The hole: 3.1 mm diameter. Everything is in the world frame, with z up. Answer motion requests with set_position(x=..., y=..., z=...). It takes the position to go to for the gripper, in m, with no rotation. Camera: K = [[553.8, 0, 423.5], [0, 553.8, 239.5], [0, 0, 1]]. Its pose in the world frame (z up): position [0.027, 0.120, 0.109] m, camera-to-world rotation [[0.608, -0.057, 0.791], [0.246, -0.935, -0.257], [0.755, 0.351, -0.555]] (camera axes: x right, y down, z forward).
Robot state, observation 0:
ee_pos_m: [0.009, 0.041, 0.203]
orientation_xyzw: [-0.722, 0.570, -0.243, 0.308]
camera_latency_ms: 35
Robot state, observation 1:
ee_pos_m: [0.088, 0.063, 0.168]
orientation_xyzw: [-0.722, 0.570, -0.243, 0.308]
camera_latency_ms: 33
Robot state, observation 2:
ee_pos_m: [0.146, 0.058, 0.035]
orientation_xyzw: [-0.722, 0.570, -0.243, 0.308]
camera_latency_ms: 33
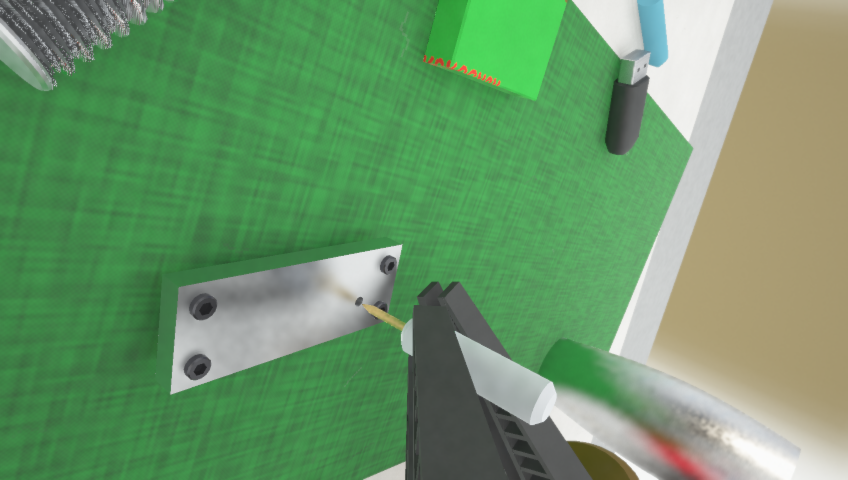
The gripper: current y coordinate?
0.058 m

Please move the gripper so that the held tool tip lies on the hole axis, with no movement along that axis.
set_position(x=0.146, y=0.058, z=0.035)

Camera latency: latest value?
33 ms
